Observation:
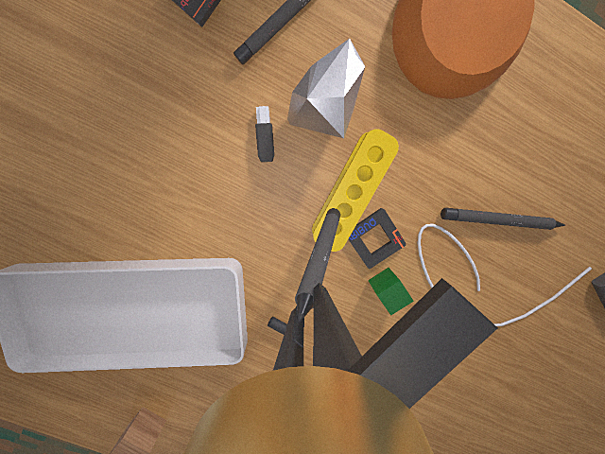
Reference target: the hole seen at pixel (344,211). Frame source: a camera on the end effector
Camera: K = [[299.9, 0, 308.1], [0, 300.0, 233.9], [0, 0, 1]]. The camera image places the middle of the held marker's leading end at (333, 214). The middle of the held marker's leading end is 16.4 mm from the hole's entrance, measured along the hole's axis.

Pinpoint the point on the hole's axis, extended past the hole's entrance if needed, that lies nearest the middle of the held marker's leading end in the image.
(347, 214)
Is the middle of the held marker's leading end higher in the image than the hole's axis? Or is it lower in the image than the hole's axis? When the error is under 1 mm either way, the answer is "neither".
neither
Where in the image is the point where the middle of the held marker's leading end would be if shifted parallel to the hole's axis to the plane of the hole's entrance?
(331, 211)
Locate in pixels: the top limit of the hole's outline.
(344, 203)
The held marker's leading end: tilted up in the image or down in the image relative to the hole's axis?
up
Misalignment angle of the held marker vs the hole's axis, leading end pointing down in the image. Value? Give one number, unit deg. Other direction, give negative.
-14
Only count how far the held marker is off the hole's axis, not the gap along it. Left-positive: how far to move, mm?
-12.2 mm
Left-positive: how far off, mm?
12.2 mm
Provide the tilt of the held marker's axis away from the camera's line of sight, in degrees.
25 degrees
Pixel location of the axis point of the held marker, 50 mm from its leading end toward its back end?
(325, 240)
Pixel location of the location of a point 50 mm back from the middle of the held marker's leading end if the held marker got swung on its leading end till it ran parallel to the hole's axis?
(342, 225)
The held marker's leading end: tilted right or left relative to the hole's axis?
right
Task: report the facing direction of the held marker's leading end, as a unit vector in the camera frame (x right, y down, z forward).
[0.20, -0.46, 0.86]
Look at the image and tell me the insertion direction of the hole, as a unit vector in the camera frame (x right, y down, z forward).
[-0.04, -0.23, 0.97]
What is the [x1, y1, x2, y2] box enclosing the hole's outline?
[337, 203, 351, 218]
